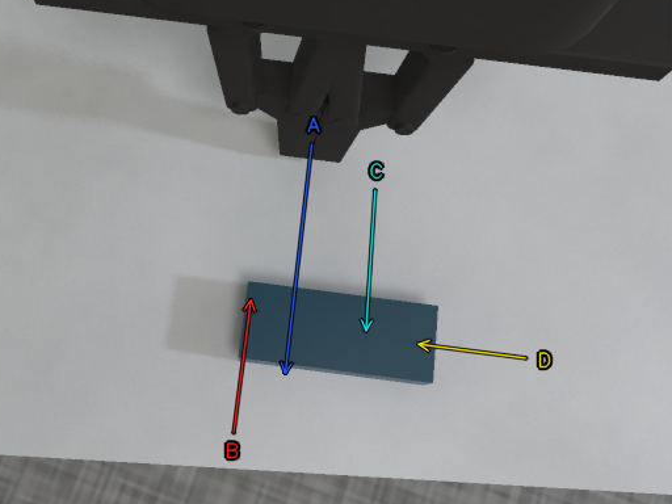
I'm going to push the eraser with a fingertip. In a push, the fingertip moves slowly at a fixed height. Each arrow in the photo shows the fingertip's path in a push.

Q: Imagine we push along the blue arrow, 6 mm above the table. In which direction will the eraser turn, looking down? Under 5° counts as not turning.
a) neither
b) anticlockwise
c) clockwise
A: b

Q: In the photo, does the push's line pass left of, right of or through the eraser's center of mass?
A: Left of it

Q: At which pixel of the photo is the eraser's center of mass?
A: (336, 333)

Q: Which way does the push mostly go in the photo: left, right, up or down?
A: down
